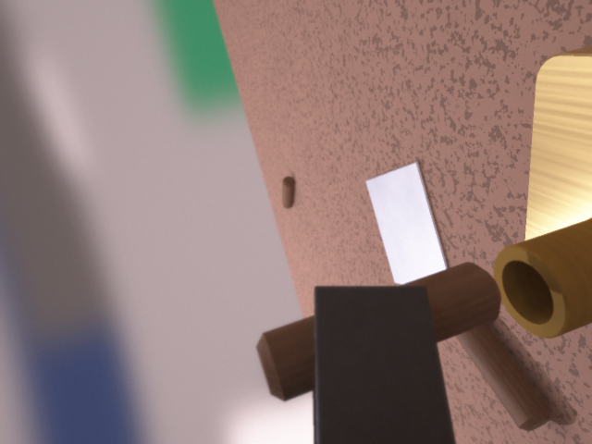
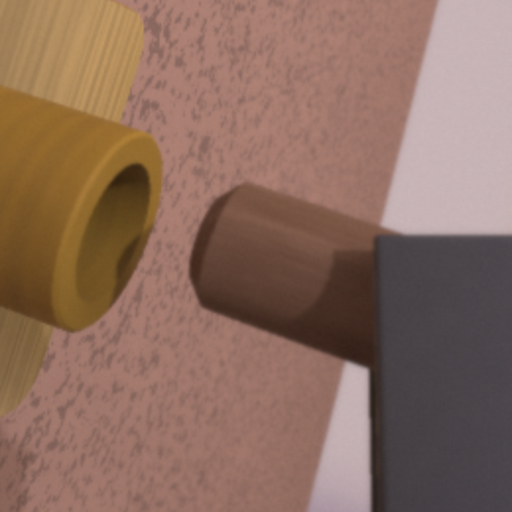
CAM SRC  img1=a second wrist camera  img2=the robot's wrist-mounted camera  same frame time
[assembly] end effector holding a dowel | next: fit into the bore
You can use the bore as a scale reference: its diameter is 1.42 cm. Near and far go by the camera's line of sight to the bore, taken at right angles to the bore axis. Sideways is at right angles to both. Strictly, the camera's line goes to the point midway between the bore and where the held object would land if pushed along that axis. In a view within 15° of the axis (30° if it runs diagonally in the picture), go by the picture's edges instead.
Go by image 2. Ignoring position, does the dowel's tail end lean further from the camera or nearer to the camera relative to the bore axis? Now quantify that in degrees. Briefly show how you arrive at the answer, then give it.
Leading end at (209,238)
10 mm back along its center line: (303,271)
If it were straight, that would be at (303,270)
The difference has a component of 0.0 px nearer to the camera
At about 1.79 px/mm, that's 0.0 / 1.79 = 0.0 mm
Its tail end leans asin(0.0 / 10) = 0° that way
Answer: 0°

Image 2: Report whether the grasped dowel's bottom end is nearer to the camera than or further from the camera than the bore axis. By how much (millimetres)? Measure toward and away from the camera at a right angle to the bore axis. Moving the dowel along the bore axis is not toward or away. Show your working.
Image 2: leading end at (209,238), bore at (115,232)
Image 1: leading end at (485,288), bore at (525,292)
Let g be the gap along the axis, d the offset away from image 2's camera, and s the offset downward in image 2
s ≈ -2.4 mm
In image 2 it looks 8.8 mm out along the axis: 0.93 g + 0.37 d + 0.01 s = 8.8
In image 1 it looks 6.6 mm out along the axis: 0.82 g - 0.47 d - 0.33 s = 6.6
Solving: g = 8.5 mm, d = 2.5 mm
Answer: 2.5 mm further
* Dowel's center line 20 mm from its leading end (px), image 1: (401,319)
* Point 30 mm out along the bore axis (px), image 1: (400,338)
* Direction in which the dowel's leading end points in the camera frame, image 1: [0.94, -0.28, 0.20]
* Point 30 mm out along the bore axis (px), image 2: (408,334)
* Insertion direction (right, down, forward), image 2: [-0.94, -0.28, 0.20]
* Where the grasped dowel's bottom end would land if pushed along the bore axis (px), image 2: (132,211)
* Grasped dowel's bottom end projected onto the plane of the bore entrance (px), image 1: (519,276)

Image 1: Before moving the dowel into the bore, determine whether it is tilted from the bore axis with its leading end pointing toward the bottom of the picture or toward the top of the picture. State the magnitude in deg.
0°

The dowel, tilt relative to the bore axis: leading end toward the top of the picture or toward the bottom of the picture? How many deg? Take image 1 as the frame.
0°
